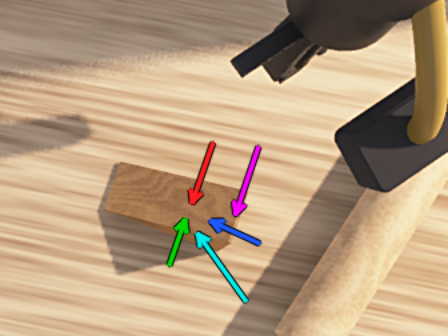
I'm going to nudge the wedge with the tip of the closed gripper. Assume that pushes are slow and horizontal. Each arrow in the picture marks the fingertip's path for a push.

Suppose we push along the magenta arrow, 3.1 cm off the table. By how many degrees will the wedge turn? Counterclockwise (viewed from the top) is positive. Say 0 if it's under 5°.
-27
